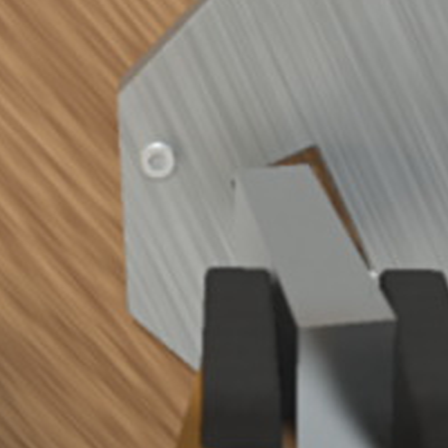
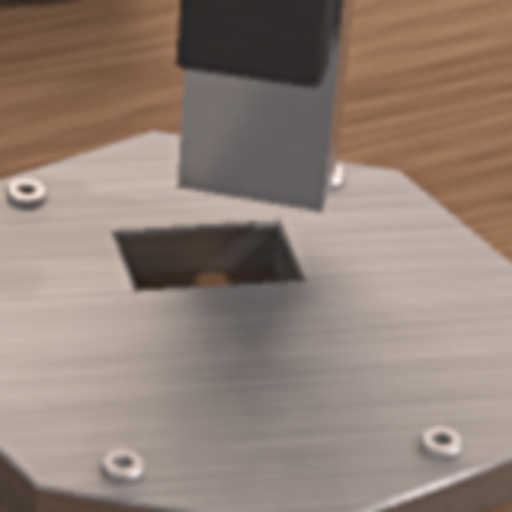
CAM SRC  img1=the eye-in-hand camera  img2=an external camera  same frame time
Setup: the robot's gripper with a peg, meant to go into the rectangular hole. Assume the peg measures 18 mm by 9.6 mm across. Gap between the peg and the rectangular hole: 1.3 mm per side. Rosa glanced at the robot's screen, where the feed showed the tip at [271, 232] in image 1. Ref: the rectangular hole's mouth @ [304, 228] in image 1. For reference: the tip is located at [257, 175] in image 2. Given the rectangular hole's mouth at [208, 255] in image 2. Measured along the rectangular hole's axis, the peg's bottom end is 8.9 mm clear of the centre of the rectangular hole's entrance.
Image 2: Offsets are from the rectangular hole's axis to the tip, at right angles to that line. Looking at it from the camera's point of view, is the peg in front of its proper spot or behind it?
behind
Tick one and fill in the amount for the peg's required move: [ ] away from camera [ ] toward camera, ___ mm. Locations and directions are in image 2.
Toward camera, 5.1 mm
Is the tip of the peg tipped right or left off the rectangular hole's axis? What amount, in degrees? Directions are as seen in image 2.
right, 1 degree
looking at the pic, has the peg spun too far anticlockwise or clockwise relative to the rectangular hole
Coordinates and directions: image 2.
clockwise
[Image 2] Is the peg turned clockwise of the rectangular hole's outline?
Yes.
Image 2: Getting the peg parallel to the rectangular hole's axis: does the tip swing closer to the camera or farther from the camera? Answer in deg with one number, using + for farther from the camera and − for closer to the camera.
-6
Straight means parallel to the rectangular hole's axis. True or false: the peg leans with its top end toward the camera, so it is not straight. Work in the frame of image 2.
True
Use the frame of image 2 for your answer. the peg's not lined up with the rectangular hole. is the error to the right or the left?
to the right
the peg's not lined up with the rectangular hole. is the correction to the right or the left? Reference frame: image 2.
to the left
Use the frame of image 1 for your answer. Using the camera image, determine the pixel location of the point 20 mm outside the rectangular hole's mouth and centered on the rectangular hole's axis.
[328, 310]
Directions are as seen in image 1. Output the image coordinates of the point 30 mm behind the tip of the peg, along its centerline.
[334, 380]
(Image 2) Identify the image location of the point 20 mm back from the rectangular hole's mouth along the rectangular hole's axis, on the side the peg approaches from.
[222, 116]
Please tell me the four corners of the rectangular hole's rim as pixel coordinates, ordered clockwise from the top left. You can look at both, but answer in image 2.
[115, 232], [277, 222], [301, 279], [136, 289]
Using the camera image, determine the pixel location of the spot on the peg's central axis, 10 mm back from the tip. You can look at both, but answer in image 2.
[262, 110]
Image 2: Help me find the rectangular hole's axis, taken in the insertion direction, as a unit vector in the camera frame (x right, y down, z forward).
[-0.07, 0.76, 0.64]
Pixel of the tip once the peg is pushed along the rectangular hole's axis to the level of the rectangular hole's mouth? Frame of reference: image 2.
[250, 236]
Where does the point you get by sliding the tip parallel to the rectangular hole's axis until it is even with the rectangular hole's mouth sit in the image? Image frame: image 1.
[264, 200]
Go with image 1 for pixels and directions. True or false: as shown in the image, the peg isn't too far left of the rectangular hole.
False
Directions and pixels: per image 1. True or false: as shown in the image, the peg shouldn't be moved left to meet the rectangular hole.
True
